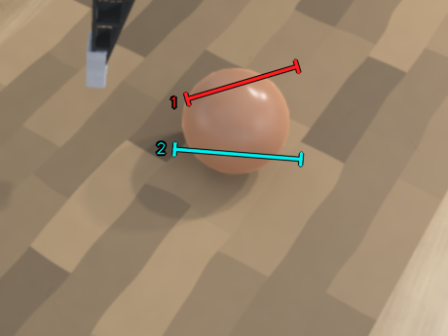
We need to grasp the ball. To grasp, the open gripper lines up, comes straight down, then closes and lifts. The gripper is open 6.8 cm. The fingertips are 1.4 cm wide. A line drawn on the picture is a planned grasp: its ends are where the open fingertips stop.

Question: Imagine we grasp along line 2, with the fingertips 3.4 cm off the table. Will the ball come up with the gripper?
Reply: No.
